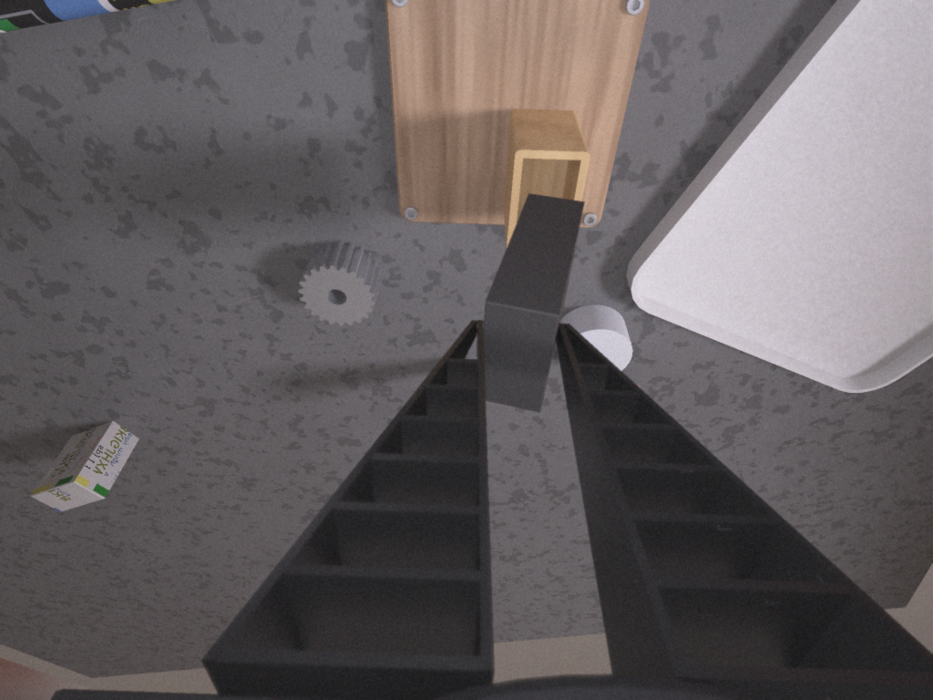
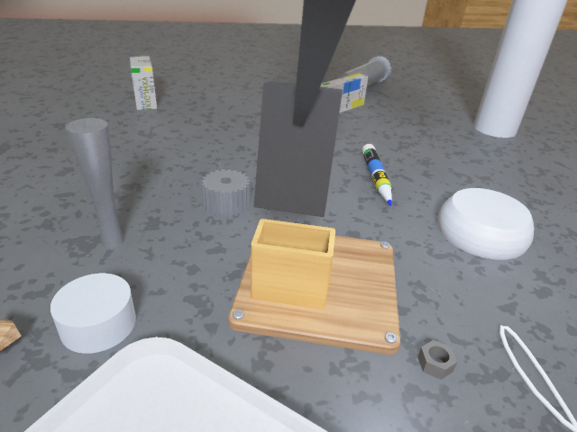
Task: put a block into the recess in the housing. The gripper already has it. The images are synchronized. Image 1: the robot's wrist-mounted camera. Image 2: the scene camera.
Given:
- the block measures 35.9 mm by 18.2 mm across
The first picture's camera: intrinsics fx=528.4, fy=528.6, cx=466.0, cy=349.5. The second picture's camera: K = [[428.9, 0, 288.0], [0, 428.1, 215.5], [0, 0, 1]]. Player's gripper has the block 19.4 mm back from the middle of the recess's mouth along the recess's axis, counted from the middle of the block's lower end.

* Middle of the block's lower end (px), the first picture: (549, 245)
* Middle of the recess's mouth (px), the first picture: (545, 208)
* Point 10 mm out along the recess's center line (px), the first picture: (547, 222)
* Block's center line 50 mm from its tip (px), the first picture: (522, 336)
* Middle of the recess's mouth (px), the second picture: (294, 236)
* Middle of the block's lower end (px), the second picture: (290, 206)
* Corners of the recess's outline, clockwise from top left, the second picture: (264, 221), (330, 230), (327, 253), (256, 243)
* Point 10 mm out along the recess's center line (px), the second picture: (295, 221)
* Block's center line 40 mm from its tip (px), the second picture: (299, 129)
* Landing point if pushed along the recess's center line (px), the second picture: (288, 236)
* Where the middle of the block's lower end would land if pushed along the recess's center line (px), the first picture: (544, 216)
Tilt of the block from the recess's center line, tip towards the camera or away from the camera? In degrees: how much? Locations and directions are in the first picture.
Away, 5°
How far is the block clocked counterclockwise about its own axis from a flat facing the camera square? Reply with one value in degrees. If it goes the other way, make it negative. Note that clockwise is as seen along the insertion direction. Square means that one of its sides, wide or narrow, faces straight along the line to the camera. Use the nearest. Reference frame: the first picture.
7
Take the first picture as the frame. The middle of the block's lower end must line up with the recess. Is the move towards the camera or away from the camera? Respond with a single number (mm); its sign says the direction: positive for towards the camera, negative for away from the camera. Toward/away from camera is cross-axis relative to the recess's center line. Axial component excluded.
3.1
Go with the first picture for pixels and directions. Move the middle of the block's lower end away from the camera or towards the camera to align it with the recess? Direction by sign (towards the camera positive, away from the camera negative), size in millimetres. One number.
3.1
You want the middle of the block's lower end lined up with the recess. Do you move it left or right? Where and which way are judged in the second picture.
Right
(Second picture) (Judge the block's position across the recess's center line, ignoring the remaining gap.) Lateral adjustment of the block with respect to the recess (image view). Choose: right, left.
Right
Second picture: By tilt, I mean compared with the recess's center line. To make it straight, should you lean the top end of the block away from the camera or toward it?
toward
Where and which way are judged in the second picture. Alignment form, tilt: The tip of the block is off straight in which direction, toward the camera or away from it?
The tip is off straight by 14° toward the camera.
